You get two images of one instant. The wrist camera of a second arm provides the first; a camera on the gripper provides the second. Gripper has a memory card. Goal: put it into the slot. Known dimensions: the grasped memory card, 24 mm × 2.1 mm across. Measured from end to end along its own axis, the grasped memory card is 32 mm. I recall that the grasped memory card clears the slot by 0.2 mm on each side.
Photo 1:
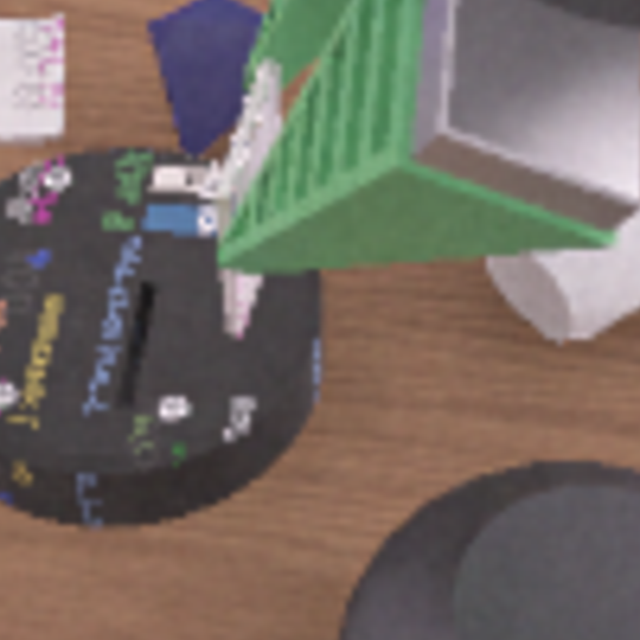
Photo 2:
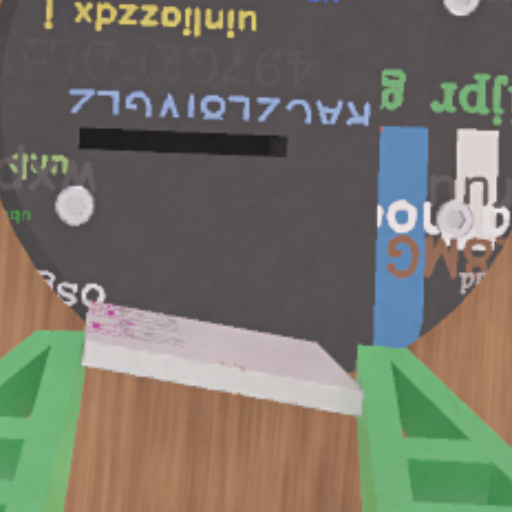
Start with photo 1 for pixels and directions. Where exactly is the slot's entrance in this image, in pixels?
x=137, y=343
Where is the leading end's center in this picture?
x=256, y=269
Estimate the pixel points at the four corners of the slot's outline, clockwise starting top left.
x=141, y=282, x=157, y=283, x=132, y=407, x=115, y=406
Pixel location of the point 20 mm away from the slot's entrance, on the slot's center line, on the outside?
x=125, y=260
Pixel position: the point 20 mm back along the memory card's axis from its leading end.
x=250, y=183
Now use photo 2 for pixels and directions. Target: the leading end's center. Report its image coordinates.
x=201, y=331
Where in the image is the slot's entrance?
x=184, y=142
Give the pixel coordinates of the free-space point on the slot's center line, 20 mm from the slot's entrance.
x=205, y=144
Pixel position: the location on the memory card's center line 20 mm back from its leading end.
x=214, y=358
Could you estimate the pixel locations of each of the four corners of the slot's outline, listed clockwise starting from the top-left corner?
x=79, y=127, x=287, y=136, x=286, y=157, x=78, y=149
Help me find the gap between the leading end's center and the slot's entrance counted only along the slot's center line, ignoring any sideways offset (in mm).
19.4
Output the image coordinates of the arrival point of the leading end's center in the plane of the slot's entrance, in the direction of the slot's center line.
x=180, y=310
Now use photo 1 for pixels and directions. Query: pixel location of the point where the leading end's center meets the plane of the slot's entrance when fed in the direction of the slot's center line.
x=260, y=350
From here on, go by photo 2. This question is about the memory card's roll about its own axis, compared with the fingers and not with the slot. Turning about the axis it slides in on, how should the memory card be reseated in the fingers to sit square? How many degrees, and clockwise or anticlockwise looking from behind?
8.2 degrees anticlockwise
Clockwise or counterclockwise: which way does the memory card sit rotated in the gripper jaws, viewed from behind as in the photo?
Clockwise
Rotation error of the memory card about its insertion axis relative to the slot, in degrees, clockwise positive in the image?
+8.4
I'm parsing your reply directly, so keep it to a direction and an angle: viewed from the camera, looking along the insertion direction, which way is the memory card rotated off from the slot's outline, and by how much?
clockwise 8.4°
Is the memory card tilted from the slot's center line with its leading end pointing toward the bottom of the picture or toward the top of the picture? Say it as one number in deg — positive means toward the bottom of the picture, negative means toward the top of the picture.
0.0
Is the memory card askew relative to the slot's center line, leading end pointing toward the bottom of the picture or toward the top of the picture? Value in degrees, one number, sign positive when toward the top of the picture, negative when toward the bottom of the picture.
0.0
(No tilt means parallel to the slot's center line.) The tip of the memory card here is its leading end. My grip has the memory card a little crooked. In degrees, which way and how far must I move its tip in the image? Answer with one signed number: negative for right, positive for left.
3.8°
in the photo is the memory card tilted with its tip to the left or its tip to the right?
right
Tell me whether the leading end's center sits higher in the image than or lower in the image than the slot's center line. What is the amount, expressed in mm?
19.3 mm lower
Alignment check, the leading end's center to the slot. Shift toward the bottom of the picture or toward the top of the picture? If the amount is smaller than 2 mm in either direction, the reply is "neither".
up
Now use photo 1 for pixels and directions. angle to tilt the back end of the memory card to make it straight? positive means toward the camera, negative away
-3.7°
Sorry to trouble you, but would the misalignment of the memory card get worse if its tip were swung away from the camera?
Yes
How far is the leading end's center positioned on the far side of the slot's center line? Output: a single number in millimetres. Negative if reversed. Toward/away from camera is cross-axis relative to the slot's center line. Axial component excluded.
-3.8
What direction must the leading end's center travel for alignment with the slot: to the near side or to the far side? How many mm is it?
3.8 mm to the far side
